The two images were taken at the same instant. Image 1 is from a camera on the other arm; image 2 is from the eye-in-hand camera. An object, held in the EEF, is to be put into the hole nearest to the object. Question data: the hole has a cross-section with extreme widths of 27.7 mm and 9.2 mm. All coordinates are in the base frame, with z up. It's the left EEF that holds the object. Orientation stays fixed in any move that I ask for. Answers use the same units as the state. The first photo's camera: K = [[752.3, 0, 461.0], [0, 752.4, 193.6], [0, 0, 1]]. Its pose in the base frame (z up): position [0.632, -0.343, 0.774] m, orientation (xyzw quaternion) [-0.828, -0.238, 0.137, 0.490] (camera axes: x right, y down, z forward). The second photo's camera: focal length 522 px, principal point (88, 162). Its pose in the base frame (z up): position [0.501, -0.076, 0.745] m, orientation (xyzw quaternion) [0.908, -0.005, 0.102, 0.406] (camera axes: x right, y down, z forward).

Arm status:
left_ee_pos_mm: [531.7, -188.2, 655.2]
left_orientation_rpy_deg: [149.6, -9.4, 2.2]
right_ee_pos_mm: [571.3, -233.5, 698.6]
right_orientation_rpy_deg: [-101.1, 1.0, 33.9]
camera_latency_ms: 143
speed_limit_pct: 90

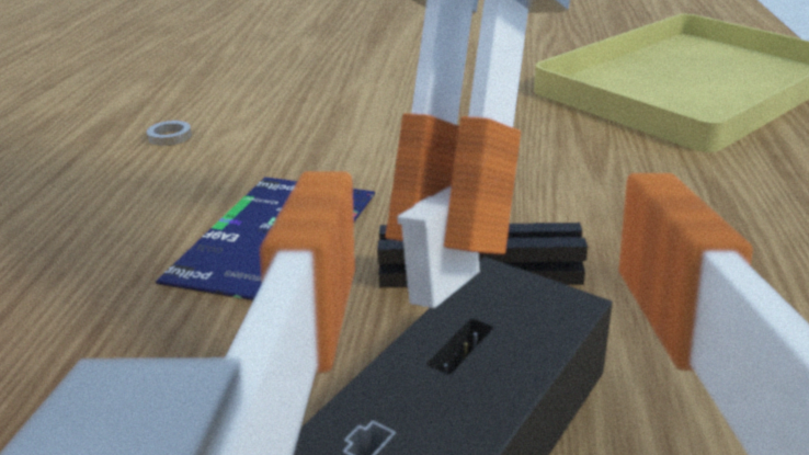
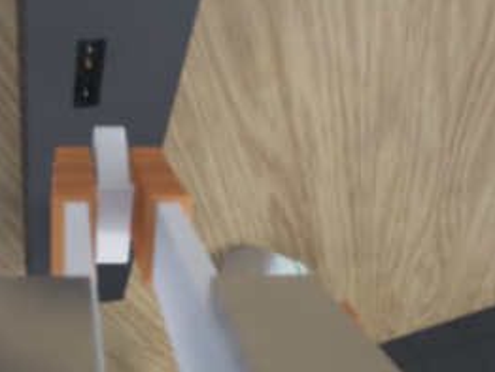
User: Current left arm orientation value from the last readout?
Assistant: [149.6, -9.4, 2.2]
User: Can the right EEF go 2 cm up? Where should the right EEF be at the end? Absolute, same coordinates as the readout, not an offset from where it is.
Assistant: [571.3, -233.5, 718.6]
